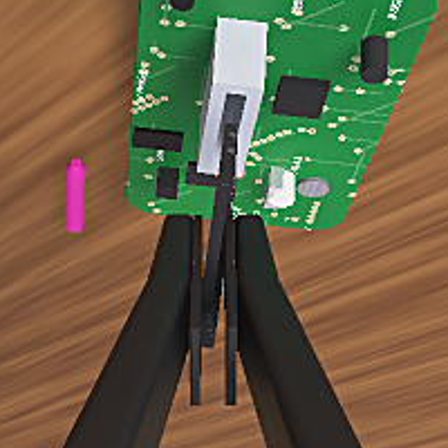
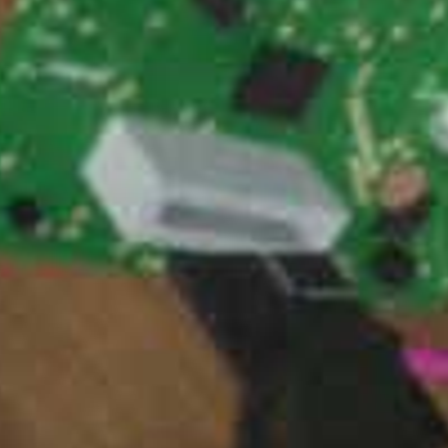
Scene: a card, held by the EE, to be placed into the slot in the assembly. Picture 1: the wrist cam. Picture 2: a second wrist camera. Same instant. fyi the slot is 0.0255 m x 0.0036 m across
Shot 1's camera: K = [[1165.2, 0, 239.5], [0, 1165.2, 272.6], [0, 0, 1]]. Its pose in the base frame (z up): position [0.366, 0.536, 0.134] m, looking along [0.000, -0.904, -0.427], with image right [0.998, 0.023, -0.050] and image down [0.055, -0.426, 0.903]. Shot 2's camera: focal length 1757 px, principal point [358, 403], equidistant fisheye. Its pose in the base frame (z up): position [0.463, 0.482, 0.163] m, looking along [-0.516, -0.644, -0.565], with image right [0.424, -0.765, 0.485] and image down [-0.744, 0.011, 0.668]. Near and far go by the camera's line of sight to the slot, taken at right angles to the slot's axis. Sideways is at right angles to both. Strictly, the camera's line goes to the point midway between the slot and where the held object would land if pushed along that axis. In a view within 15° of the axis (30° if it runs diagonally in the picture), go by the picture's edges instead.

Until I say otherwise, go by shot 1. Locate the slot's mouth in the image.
[228, 132]
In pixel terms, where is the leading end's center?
[231, 156]
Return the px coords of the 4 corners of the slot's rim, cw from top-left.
[226, 93], [247, 95], [229, 168], [211, 166]
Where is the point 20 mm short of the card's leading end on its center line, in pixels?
[216, 260]
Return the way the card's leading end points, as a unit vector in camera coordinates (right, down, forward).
[0.12, -0.92, 0.37]
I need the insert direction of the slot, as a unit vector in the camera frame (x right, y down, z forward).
[0.05, -0.90, 0.43]
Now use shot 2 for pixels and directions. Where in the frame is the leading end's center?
[245, 256]
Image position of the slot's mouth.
[242, 226]
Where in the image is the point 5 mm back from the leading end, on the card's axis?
[265, 285]
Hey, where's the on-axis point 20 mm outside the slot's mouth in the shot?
[319, 330]
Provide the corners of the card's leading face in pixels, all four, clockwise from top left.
[167, 249], [325, 250], [317, 263], [160, 263]
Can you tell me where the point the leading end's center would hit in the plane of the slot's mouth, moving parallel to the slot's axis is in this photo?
[218, 219]
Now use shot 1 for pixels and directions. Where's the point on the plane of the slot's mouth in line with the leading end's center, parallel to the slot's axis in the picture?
[233, 120]
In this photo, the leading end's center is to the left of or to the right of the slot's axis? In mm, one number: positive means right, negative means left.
0.8
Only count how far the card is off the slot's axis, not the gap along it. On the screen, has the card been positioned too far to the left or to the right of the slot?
It has been positioned too far to the right.
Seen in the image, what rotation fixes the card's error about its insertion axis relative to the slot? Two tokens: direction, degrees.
clockwise 6
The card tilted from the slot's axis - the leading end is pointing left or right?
Right
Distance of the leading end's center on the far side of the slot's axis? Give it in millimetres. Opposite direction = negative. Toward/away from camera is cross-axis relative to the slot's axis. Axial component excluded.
-4.1
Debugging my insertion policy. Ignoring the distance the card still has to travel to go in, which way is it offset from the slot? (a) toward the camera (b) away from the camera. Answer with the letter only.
a
